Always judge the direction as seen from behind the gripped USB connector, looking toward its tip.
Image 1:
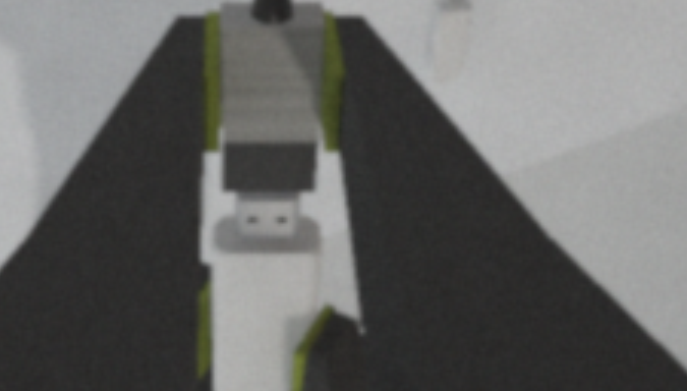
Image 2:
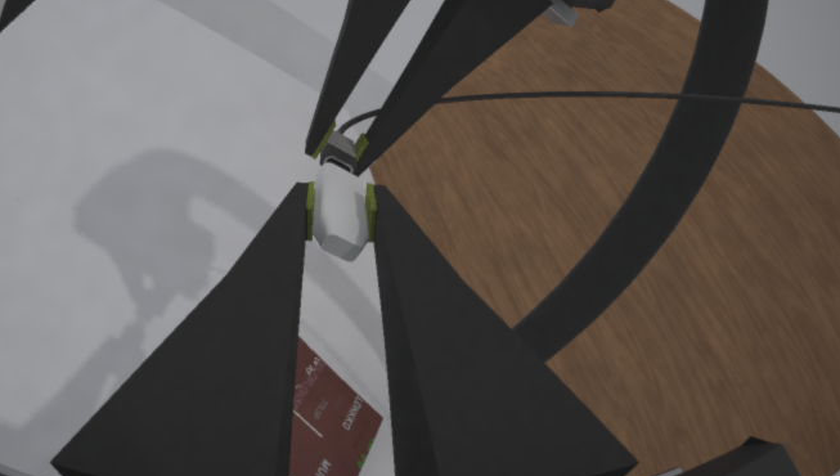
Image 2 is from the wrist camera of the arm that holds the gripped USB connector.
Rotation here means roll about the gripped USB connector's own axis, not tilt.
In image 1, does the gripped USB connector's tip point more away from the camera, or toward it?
toward
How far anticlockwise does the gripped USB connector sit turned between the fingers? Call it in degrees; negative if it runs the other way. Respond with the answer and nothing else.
-28.2
